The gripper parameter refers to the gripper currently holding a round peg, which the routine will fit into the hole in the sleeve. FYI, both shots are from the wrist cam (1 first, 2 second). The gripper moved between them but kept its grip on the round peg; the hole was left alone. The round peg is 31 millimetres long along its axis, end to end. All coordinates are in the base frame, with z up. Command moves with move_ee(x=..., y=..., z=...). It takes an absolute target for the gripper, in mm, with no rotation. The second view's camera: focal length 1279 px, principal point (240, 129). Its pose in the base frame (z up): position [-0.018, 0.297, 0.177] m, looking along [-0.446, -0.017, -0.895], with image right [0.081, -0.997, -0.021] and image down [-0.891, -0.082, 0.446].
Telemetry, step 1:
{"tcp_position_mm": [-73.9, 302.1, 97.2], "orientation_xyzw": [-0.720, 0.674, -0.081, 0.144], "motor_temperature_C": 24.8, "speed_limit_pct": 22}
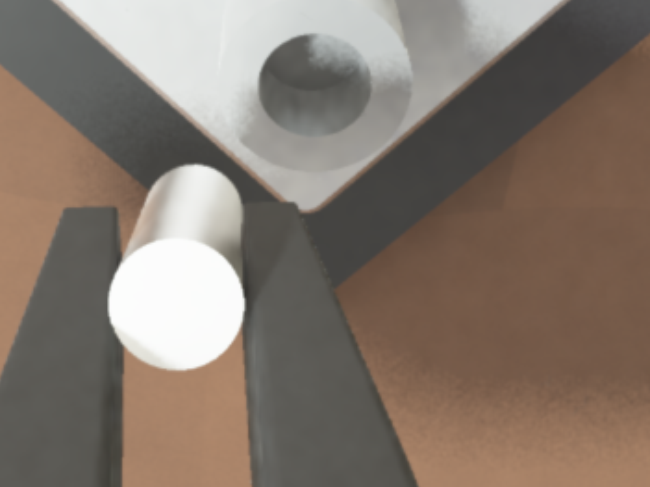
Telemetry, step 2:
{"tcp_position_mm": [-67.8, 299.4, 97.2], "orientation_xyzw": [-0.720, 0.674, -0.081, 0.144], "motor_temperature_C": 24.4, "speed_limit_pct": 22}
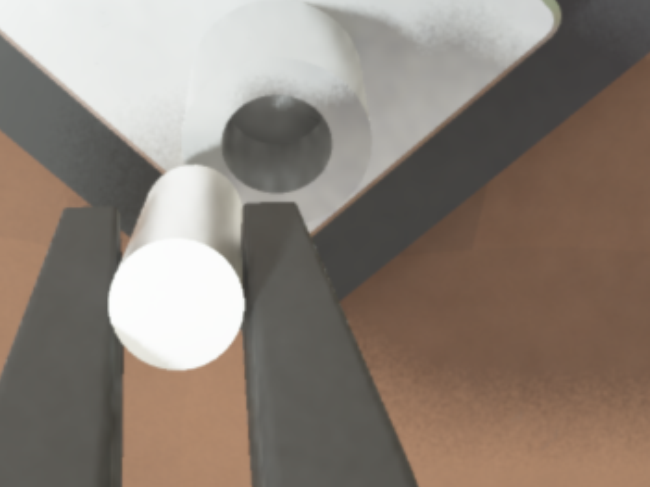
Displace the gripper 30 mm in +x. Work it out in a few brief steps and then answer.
Now at [-67.8, 299.4, 97.2]
Move by [30.0, 0.0, 0.0]
x: -67.8 + 30.0 = -37.8
y: 299.4 + 0.0 = 299.4
z: 97.2 + 0.0 = 97.2
Answer: move_ee(x=-37.8, y=299.4, z=97.2)
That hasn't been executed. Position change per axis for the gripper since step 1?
[6.1, -2.7, 0.0]
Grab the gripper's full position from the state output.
[-67.8, 299.4, 97.2]
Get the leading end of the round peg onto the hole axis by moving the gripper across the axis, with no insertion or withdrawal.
move_ee(x=-63.0, y=292.5, z=97.2)
